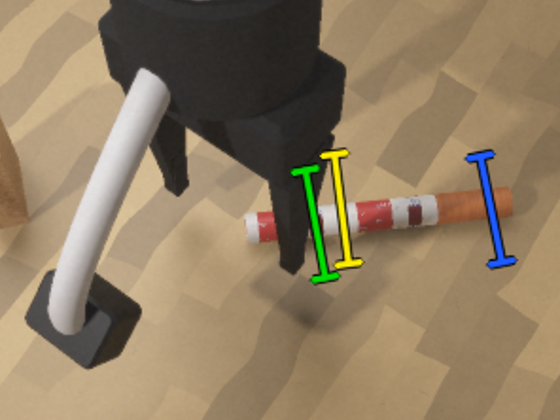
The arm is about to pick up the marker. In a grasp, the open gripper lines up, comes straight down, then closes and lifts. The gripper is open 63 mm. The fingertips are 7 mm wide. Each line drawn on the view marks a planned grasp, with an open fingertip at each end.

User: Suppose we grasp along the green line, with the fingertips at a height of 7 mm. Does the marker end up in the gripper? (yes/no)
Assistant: yes
